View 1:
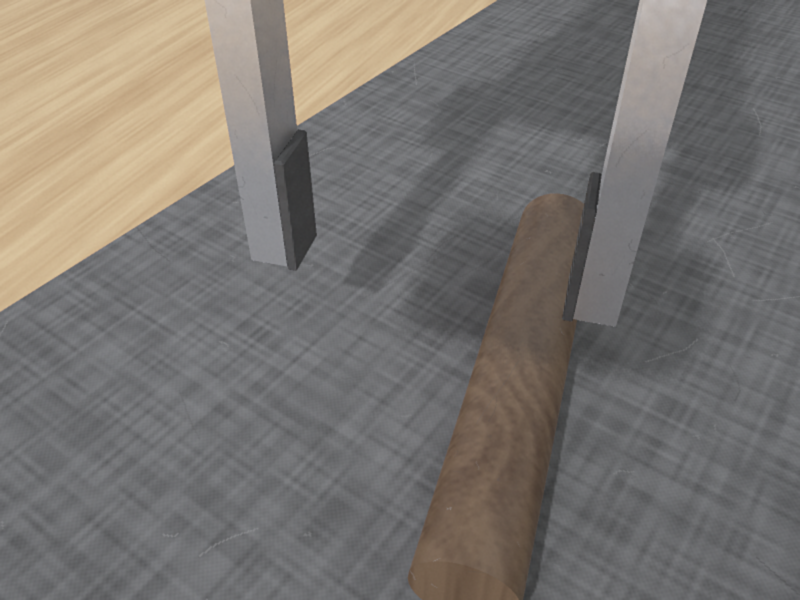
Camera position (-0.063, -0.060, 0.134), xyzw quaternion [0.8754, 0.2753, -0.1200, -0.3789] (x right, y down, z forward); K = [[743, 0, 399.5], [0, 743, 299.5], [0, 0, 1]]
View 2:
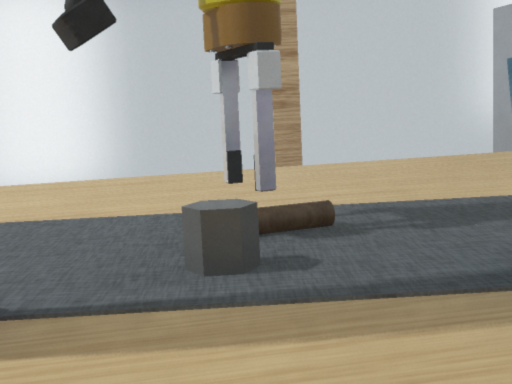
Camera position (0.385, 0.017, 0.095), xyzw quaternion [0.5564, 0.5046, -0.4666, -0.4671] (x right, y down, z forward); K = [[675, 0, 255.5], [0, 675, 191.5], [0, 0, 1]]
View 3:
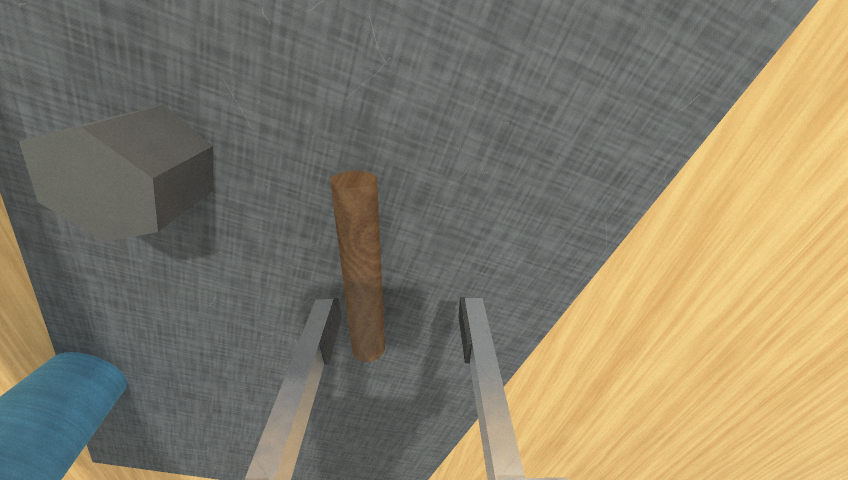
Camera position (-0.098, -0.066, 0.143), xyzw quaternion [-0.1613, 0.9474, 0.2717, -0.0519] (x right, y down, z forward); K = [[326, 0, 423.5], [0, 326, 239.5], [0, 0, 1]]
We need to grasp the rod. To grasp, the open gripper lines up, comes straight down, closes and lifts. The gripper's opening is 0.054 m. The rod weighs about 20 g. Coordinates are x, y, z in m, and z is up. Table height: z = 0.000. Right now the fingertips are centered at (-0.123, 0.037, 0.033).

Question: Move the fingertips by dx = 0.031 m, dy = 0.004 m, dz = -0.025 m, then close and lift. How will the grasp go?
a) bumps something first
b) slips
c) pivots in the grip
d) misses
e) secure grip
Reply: e

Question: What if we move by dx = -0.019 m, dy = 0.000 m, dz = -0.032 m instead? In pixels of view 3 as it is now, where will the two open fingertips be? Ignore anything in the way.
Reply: (387, 274) and (485, 273)

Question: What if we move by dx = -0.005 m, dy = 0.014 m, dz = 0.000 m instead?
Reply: (344, 329) and (456, 328)
